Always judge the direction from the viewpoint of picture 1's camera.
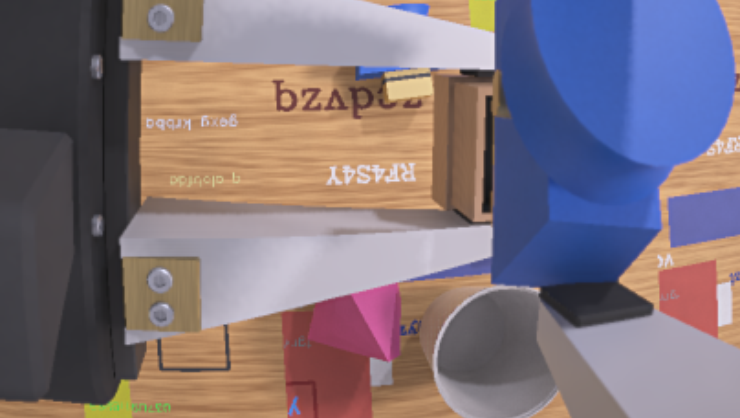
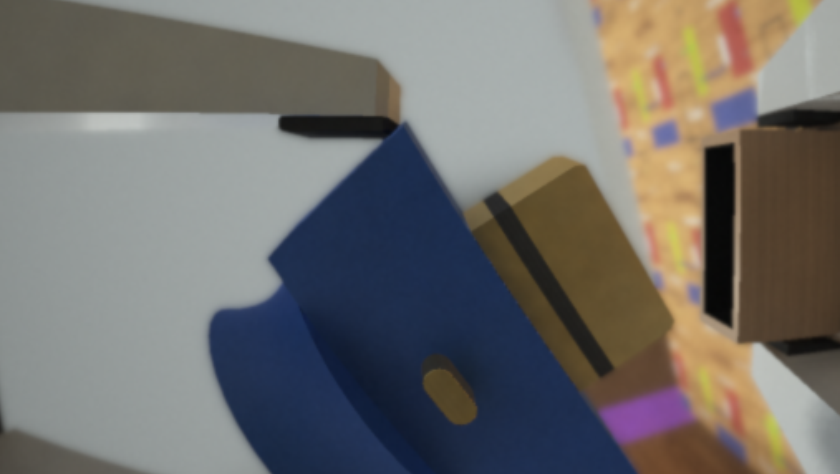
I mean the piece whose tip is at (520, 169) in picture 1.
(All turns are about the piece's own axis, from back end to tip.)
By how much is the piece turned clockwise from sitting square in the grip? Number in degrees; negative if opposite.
9
